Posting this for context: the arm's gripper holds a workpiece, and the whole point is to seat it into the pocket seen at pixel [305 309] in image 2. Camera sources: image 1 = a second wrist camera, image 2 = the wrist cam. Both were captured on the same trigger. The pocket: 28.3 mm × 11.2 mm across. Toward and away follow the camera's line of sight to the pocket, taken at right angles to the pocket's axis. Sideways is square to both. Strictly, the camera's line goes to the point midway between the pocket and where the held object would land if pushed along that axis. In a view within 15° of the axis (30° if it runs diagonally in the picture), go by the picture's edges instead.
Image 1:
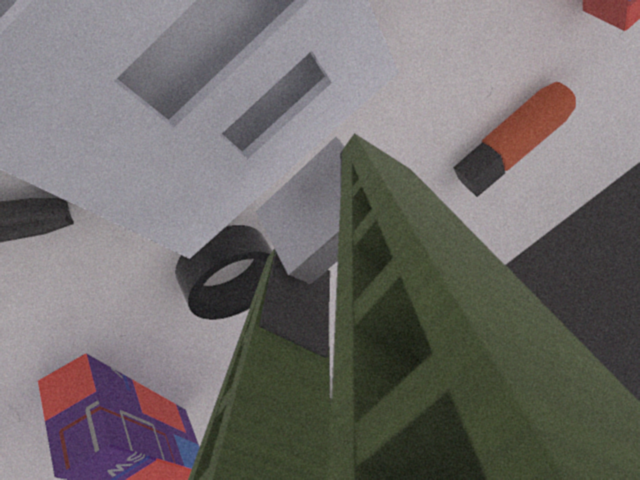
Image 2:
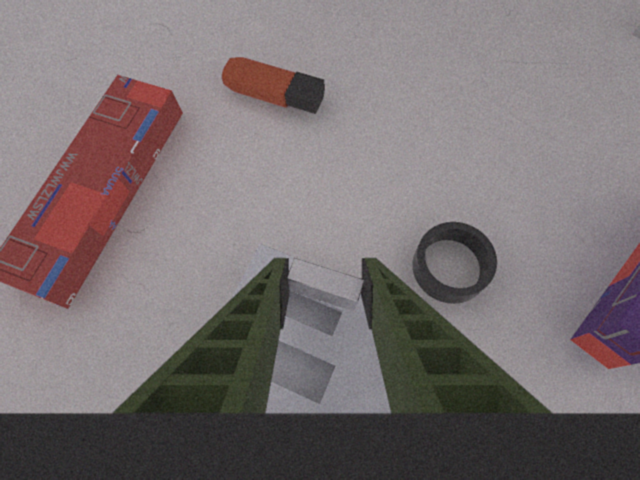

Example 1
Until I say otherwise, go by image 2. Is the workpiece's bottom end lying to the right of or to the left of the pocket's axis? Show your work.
Leading end at (324, 291), pocket at (305, 309)
Gap along the axis ≈ 17.5 mm
Pushed straight in, it lands at (325, 302)
Its miss has a component of 19.8 px to the right
Scale that way ≈ 2.44 px/mm
Offset = 19.8 / 2.44 = 8.1 mm
Answer: Right
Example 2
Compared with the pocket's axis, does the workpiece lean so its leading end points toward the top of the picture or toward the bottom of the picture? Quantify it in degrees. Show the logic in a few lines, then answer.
Leading end at (324, 291)
20 mm back along its center line: (325, 279)
If it were straight, that would be at (323, 275)
The difference has a component of 4.2 px toward the bottom of the picture
At about 2.88 px/mm, that's 4.2 / 2.88 = 1.5 mm
Its back end leans asin(1.5 / 20) = 4° that way, so its leading end points toward the top of the picture
Answer: Up, 4°
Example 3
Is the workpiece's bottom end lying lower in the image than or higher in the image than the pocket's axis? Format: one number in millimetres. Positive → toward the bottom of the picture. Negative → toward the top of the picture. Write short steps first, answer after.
Leading end at (324, 291), pocket at (305, 309)
Gap along the axis ≈ 17.5 mm
Pushed straight in, it lands at (325, 302)
Its miss has a component of 6.8 px toward the top of the picture
Scale that way ≈ 2.39 px/mm
Offset = 6.8 / 2.39 = 2.8 mm
Answer: -2.8
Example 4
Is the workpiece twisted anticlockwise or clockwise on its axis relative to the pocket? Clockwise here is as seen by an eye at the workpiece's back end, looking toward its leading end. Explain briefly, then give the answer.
Across its leading end, its midline runs from (293, 281) to (356, 301)
Matched to the pocket, that would run from (294, 278) to (355, 304)
So it's rolled about 6° anticlockwise
Answer: Anticlockwise
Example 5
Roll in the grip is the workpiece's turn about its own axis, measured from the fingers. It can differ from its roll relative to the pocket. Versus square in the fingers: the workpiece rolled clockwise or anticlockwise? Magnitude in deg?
Clockwise, 18°
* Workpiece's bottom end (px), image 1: (303, 181)
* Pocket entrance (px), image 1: (277, 108)
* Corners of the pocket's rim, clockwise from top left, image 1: (220, 135), (311, 50), (332, 82), (247, 159)
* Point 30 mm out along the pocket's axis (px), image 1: (343, 184)
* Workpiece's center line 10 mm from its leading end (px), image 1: (322, 209)
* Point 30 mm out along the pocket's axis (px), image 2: (300, 289)
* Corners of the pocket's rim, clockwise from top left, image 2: (280, 284), (343, 310), (332, 336), (269, 308)
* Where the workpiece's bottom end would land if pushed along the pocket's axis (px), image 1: (271, 139)
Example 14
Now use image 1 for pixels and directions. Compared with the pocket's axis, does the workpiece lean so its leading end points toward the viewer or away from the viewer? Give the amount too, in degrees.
Away, 3°
